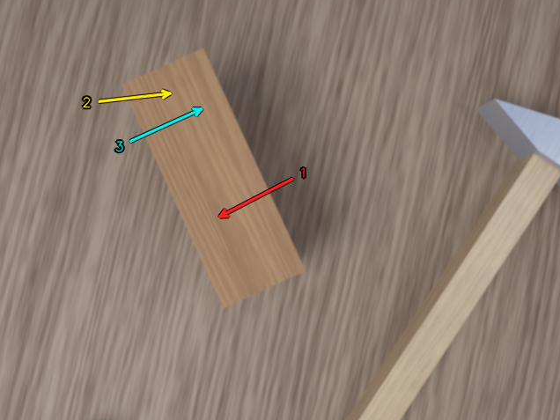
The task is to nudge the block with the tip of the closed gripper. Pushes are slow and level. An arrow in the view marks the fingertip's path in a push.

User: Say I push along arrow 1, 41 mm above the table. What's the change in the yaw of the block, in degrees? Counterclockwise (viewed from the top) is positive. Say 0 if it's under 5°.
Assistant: -34
